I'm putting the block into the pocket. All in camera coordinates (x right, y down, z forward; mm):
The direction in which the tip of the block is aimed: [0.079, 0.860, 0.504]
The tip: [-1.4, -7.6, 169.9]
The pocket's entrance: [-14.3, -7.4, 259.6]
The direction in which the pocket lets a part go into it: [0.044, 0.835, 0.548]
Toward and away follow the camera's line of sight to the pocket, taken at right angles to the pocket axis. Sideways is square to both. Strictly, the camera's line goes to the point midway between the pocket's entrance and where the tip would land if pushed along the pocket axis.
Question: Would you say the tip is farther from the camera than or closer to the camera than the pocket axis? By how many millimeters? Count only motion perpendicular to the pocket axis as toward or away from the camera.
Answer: closer, 75.7 mm
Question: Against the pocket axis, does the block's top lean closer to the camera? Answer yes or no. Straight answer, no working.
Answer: no
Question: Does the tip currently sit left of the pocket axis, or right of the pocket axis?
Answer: right
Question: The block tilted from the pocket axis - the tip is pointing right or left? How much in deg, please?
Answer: right, 2°
